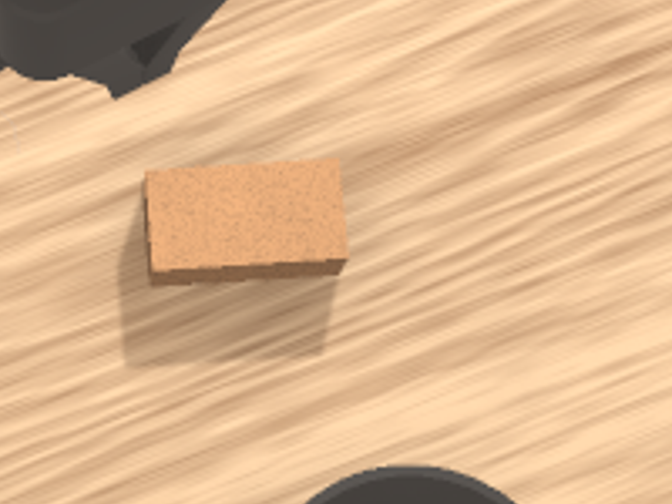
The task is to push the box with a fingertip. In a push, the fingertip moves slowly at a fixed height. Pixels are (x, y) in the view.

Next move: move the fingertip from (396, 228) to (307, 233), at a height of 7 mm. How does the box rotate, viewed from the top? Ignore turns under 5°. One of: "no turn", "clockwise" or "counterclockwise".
no turn
